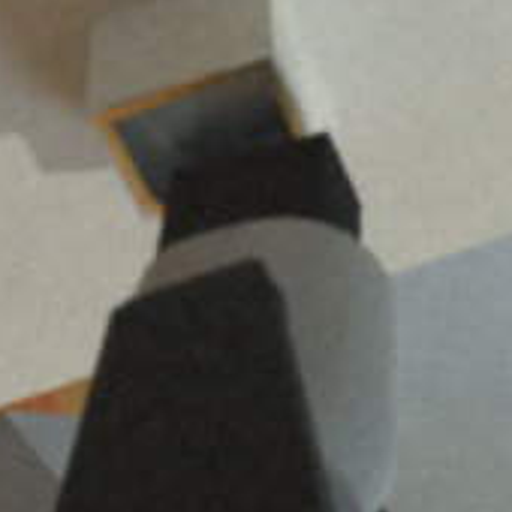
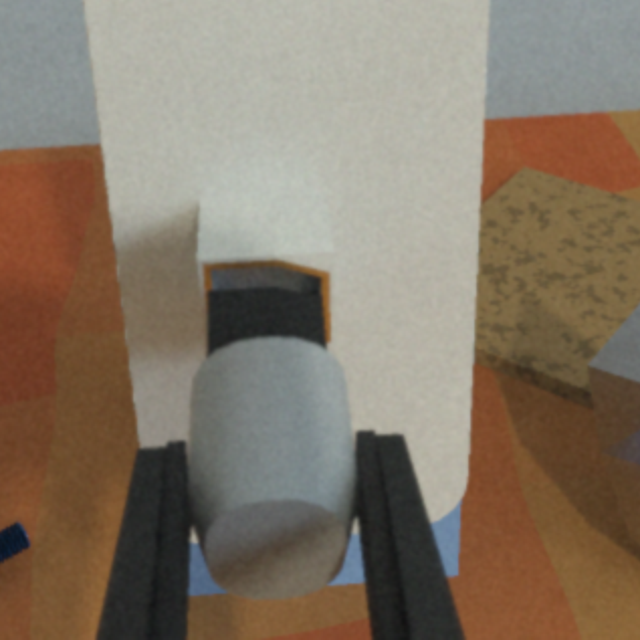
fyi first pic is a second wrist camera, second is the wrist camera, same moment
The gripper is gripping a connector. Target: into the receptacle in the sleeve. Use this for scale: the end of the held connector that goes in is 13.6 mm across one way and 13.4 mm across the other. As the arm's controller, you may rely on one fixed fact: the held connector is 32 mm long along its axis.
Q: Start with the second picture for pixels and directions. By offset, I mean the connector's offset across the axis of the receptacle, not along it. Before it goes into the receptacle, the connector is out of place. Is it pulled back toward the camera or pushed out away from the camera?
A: Pulled back
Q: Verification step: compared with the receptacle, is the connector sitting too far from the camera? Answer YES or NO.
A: NO
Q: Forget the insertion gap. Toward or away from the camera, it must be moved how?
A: Away from the camera
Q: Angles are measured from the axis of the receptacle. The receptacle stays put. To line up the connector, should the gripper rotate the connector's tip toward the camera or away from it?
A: Rotate the tip 7° away from the camera.
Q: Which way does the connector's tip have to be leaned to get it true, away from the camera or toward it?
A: Away
